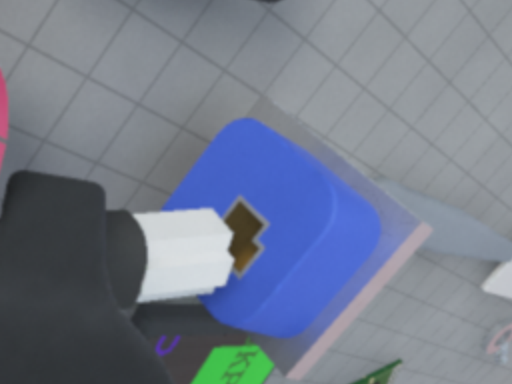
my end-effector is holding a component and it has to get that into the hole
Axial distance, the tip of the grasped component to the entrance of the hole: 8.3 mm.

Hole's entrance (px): [230, 240]
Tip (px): [213, 250]
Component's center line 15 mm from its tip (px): [128, 259]
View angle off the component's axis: 58 degrees
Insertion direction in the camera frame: [0.66, 0.21, 0.73]
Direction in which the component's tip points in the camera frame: [0.90, -0.09, 0.44]
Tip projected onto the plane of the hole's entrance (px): [242, 261]

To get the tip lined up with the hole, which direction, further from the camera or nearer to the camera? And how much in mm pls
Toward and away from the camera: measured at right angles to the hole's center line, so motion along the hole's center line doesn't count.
Further, 3.8 mm

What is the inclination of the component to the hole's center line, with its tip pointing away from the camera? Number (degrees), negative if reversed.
-17

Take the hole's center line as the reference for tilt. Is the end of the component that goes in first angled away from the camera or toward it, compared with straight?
toward

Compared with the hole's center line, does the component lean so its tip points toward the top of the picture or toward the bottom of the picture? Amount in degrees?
Up, 22 degrees

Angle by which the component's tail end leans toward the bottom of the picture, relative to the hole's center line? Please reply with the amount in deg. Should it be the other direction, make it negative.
22

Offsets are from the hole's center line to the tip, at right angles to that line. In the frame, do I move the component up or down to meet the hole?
up

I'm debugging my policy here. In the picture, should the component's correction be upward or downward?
Upward
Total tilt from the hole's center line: 28 degrees
